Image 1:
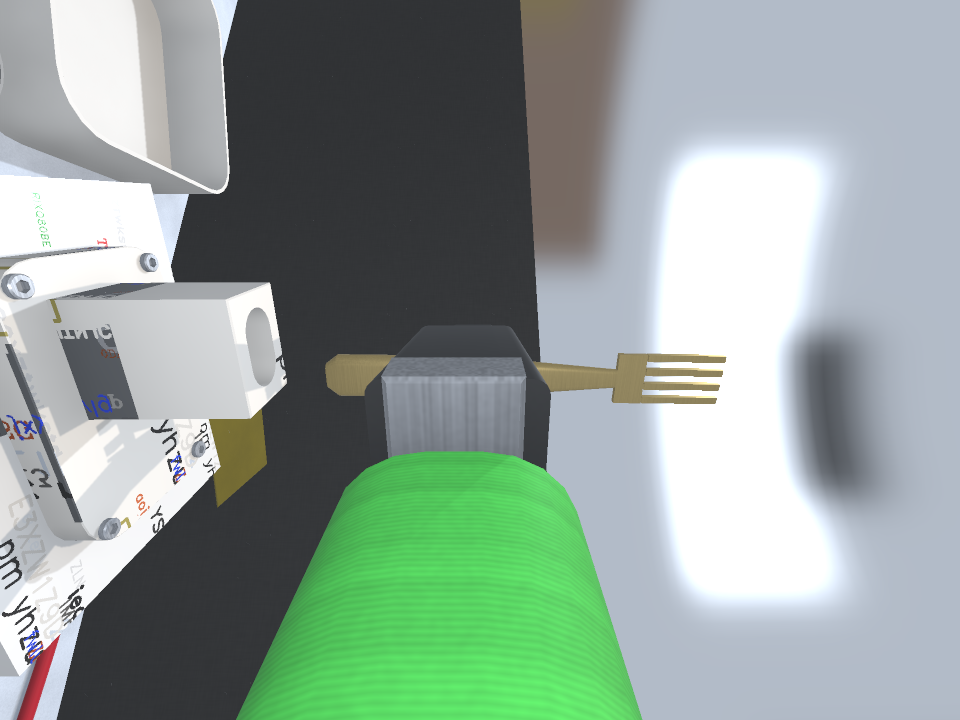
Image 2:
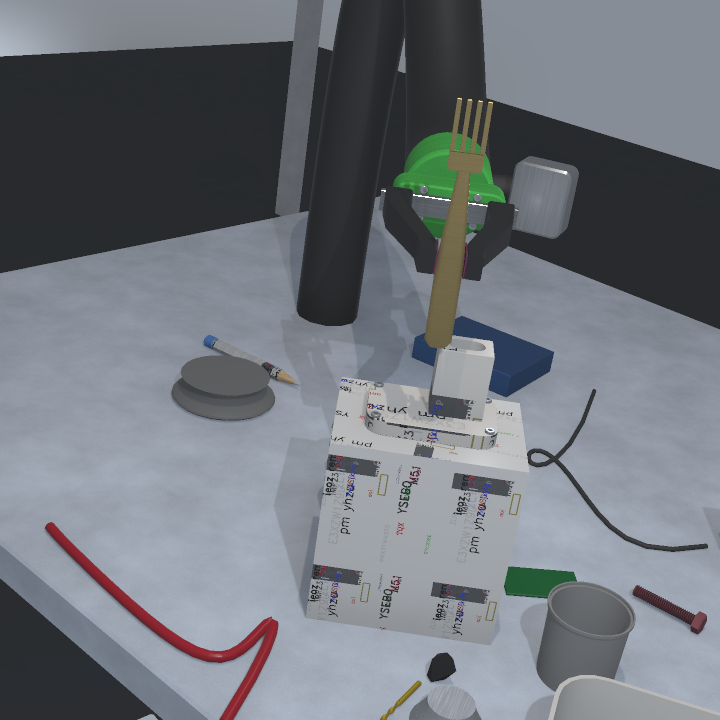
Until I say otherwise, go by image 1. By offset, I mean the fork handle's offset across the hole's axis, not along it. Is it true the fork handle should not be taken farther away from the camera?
Yes
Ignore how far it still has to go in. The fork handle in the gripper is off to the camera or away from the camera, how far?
Away from the camera, 31.3 mm.
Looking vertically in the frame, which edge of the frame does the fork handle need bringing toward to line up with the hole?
The top edge
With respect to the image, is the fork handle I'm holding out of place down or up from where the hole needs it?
down
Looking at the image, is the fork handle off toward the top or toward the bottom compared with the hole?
It's off toward the bottom of the image.
